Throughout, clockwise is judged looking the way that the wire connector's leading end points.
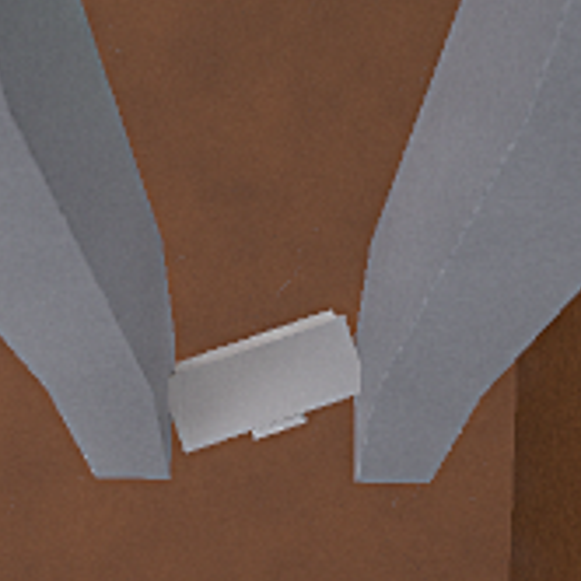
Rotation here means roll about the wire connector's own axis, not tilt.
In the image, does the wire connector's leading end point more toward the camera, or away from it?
away
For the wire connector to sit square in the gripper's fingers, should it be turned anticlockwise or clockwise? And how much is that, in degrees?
clockwise, 20°
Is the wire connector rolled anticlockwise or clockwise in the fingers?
anticlockwise
